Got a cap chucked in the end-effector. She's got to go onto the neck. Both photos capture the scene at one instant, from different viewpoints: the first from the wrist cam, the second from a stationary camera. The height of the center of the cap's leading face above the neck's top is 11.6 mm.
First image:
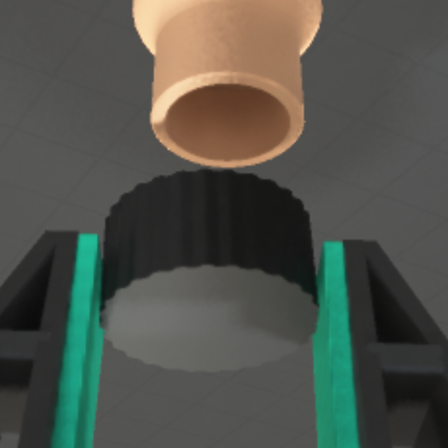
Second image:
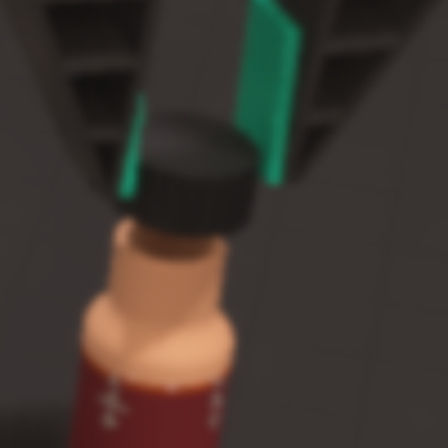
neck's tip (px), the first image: (227, 124)
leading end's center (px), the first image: (207, 229)
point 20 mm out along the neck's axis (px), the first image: (227, 262)
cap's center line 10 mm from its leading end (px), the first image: (209, 302)
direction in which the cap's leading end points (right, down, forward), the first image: [-0.01, -0.70, 0.72]
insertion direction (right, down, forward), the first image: [0.02, -0.70, 0.72]
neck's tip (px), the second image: (170, 240)
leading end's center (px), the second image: (179, 203)
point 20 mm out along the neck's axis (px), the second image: (183, 146)
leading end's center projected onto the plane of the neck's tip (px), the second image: (171, 258)
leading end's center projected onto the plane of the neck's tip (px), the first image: (208, 153)
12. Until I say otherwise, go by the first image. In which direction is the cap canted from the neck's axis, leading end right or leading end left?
left
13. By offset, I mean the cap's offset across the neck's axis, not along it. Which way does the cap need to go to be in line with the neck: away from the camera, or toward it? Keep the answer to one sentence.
It needs to go toward the camera.
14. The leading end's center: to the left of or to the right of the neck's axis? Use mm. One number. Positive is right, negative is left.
-2.5
